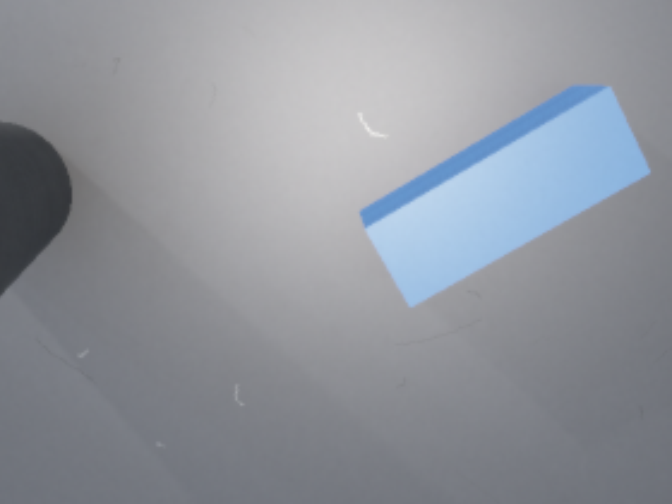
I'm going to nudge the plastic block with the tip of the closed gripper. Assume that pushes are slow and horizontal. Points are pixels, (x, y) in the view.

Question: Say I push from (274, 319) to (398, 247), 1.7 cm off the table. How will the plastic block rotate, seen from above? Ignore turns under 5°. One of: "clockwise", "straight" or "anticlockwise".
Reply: straight
